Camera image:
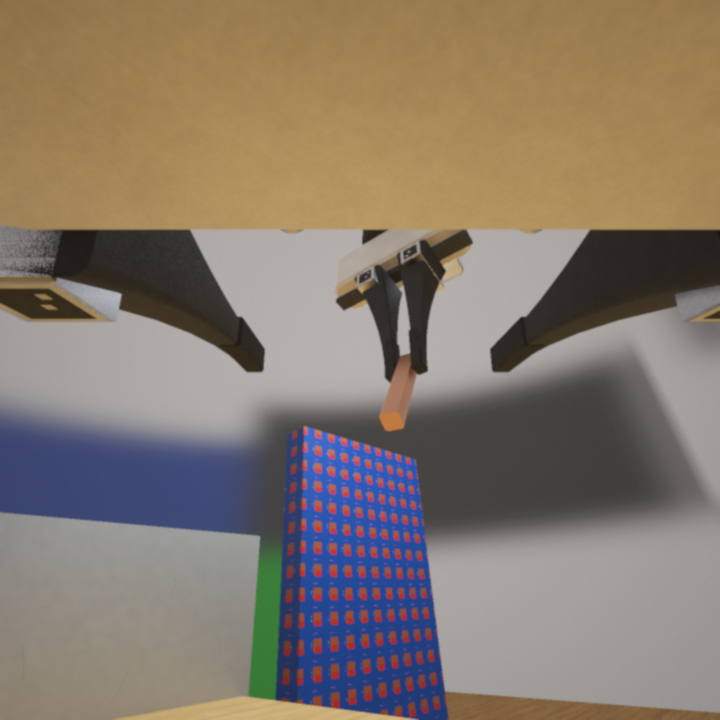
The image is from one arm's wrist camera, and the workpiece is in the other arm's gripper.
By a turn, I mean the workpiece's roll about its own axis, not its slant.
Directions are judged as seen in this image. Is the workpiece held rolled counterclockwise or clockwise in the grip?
Clockwise

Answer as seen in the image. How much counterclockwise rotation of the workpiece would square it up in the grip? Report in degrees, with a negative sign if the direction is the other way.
9
